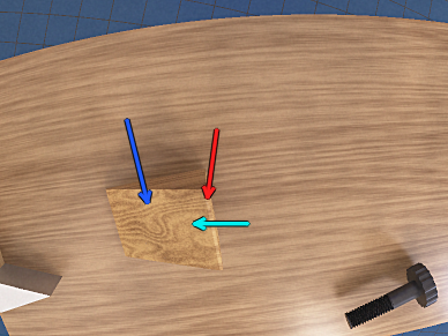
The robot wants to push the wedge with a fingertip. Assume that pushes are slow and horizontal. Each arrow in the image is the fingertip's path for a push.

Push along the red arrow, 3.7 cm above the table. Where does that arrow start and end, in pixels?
From [216, 130] to [207, 197]

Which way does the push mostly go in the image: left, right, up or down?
down

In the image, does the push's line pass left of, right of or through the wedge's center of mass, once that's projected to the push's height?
Right of it

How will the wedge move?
It slides, and turns clockwise by about 15° (seen from above).
